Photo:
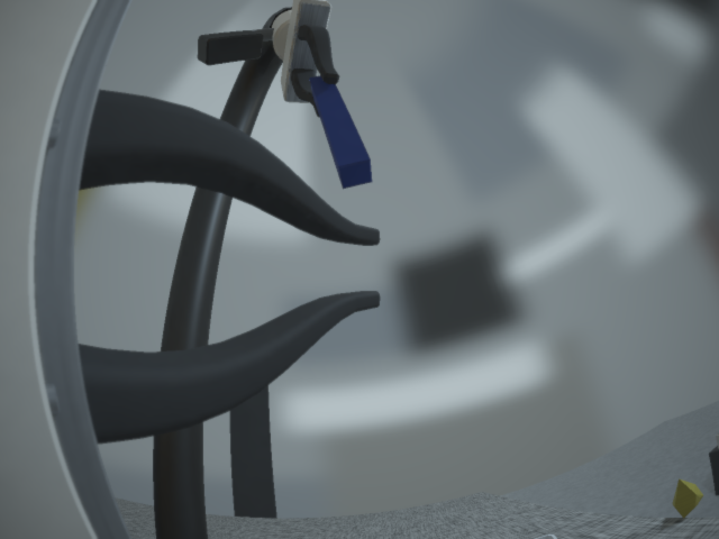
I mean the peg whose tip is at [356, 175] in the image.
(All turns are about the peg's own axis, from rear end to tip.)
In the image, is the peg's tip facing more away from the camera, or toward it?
Toward
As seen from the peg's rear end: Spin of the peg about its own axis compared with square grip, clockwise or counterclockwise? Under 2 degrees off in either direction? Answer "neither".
Clockwise
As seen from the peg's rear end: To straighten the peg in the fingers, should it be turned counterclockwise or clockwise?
Counterclockwise
